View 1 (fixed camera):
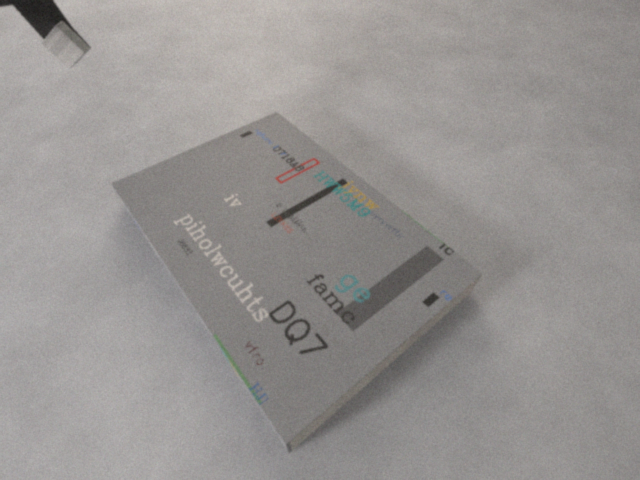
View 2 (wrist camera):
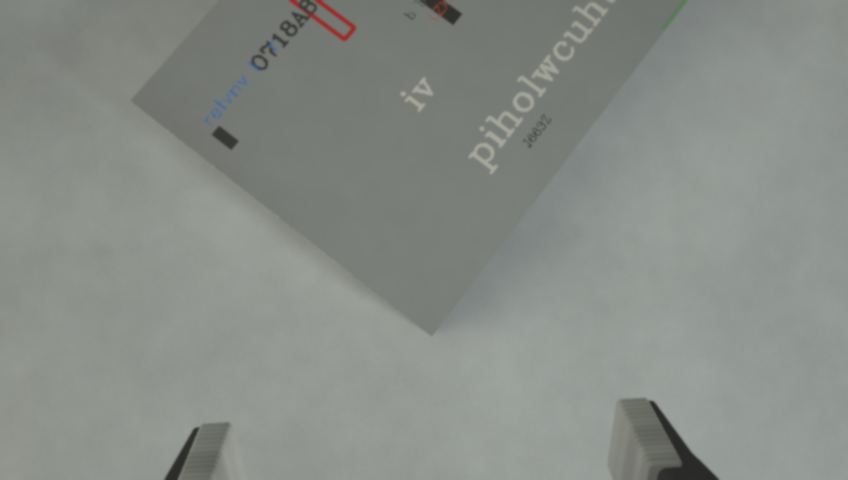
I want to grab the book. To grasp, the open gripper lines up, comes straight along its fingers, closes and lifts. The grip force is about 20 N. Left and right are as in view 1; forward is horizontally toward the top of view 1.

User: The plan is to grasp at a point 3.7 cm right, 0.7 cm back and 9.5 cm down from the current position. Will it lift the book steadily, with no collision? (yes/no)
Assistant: no
